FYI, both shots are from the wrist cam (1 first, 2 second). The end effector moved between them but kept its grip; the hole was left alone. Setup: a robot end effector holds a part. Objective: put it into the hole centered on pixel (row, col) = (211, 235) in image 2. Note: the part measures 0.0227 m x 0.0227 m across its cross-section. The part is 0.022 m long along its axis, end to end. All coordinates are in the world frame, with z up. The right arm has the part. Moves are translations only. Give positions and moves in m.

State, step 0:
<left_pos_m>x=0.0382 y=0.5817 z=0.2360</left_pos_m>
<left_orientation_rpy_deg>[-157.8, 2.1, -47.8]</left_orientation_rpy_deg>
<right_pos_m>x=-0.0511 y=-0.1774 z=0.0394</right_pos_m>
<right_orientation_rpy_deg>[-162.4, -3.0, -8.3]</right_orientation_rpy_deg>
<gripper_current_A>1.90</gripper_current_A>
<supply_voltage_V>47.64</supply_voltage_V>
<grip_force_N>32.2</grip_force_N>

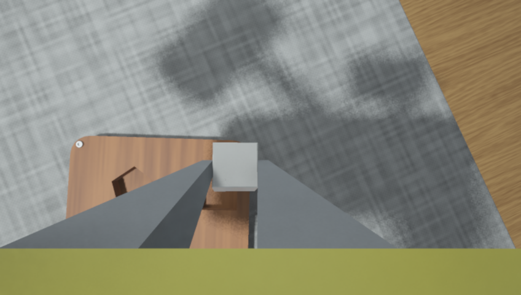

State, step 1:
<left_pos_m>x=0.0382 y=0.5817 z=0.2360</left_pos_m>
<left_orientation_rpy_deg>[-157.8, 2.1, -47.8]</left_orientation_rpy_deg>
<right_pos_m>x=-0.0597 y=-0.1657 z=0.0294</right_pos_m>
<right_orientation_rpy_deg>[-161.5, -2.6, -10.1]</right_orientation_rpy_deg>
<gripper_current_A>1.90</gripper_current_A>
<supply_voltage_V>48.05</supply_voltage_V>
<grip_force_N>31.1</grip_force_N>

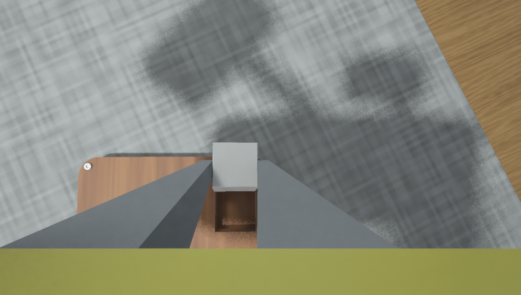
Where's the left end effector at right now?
x=0.0382 y=0.5817 z=0.2360
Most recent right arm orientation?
[-161.5, -2.6, -10.1]
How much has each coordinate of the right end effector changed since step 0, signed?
x=-0.0086 y=0.0117 z=-0.0100
